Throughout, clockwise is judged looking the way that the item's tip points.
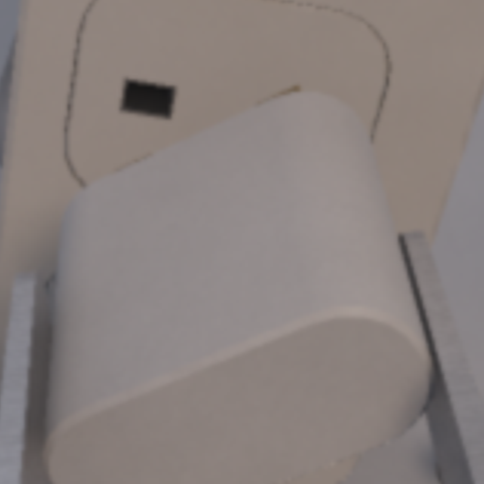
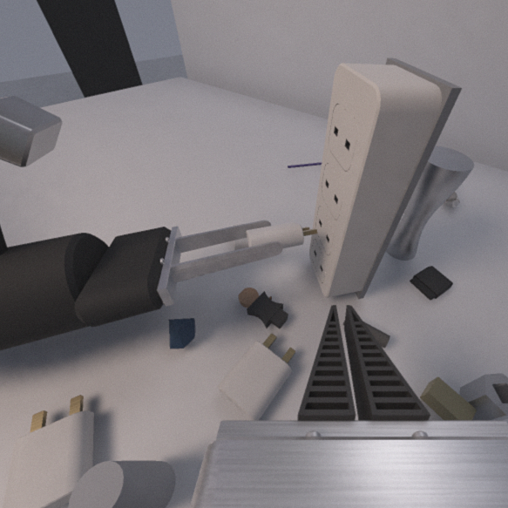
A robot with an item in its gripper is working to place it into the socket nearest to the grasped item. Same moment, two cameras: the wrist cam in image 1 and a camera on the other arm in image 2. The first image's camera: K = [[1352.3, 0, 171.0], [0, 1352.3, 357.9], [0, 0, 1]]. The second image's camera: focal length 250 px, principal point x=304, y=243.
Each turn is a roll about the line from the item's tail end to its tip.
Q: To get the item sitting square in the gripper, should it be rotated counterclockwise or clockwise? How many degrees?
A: 21.4 degrees clockwise

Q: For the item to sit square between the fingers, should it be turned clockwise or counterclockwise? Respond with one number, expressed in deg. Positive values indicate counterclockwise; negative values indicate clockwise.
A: -21.4
